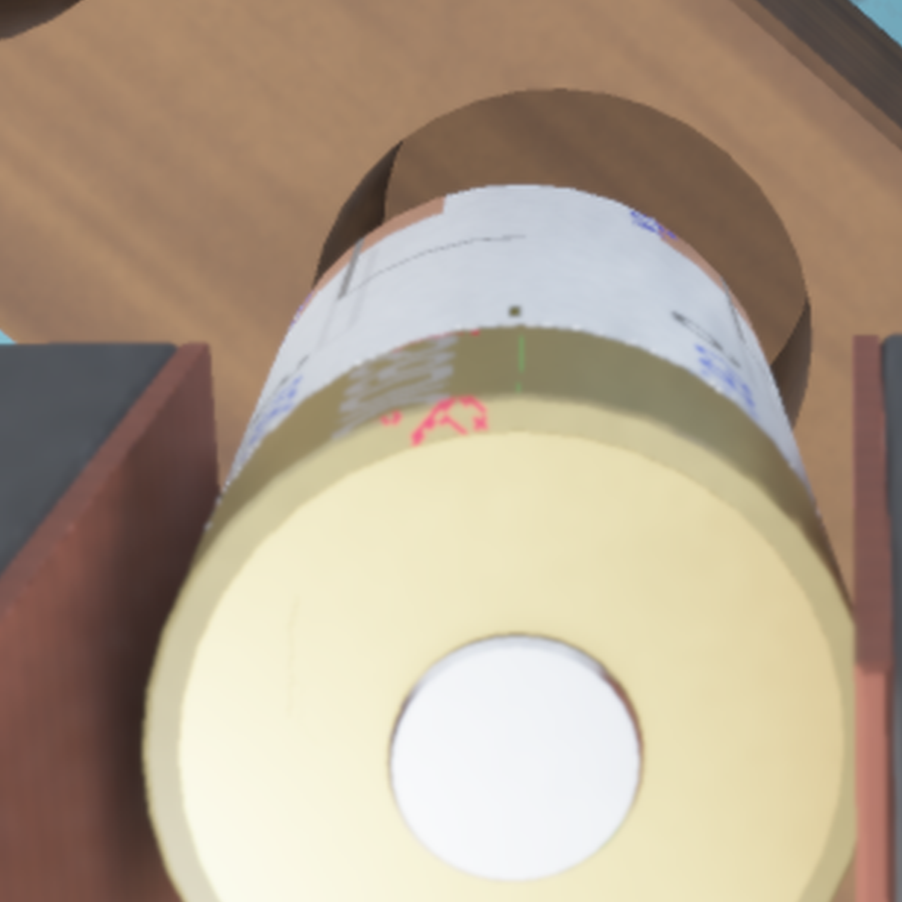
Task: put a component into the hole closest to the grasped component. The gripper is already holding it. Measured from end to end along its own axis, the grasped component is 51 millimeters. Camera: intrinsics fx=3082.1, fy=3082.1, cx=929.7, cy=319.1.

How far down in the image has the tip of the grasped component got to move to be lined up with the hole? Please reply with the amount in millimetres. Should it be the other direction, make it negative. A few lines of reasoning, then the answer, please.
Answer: Tip at (523, 433), hole at (561, 337)
Gap along the axis ≈ 11.2 mm
Pushed straight in, it lands at (544, 379)
Its miss has a component of 42.6 px down in the image
Scale that way ≈ 17.71 px/mm
Offset = 42.6 / 17.71 = 2.4 mm
So: -2.4

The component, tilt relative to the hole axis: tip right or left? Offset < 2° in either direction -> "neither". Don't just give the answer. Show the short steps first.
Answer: Tip at (523, 433)
50 mm back along its center line: (516, 752)
If it were straight, that would be at (380, 804)
The difference has a component of 136.4 px right
At about 28.2 px/mm, that's 136.4 / 28.2 = 4.8 mm
Its back end leans asin(4.8 / 50) = 6° that way, so its tip points left
So: left

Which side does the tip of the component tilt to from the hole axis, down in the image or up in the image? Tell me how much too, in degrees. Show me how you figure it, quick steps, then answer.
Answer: Tip at (523, 433)
50 mm back along its center line: (516, 752)
If it were straight, that would be at (380, 804)
The difference has a component of 47.7 px up in the image
At about 26.42 px/mm, that's 47.7 / 26.42 = 1.8 mm
Its back end leans asin(1.8 / 50) = 2° that way, so its tip points down in the image
So: down, 2°
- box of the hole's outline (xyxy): [309, 89, 811, 575]
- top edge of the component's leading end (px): (516, 184)
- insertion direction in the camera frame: [-0.03, -0.23, 0.97]
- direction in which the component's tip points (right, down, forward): [-0.12, -0.19, 0.97]
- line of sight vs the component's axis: 13°
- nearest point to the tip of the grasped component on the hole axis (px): (541, 388)
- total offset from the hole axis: 2.6 mm
